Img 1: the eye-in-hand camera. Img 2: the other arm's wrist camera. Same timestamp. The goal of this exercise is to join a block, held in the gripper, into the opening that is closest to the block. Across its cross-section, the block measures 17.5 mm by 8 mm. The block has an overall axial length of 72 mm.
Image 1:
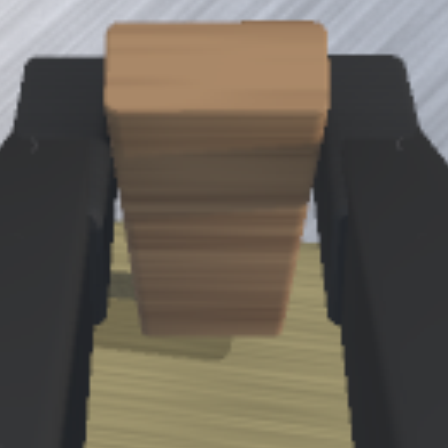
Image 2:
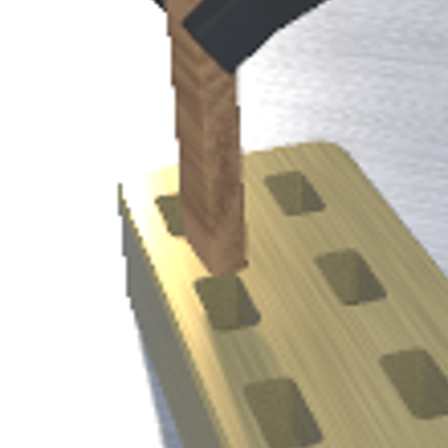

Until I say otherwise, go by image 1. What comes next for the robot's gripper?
Turn the block 7 degrees clockwise, as seen from its back end. Shift the block 0.69 cm left. Then slide it straight in.
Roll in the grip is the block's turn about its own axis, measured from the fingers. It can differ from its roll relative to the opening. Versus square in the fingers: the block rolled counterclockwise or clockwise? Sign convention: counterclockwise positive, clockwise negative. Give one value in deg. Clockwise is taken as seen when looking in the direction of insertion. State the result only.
0
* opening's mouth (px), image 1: x=157, y=315
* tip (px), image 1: x=211, y=305
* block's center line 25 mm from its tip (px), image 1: x=212, y=245
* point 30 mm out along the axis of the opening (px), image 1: x=150, y=246
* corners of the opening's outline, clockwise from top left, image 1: x=87, y=268, x=238, y=285, x=229, y=363, x=75, y=344
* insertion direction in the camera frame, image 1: [0.02, 0.39, 0.92]
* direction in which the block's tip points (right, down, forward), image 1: [0.02, 0.39, 0.92]
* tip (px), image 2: x=215, y=252
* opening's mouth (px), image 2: x=226, y=301
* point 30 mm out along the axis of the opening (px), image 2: x=219, y=176
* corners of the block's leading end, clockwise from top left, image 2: x=182, y=237, x=216, y=228, x=249, y=269, x=213, y=279
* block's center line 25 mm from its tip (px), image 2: x=208, y=148
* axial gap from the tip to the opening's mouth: 0.76 cm
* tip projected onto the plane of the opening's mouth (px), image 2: x=217, y=283
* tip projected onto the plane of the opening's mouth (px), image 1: x=211, y=320
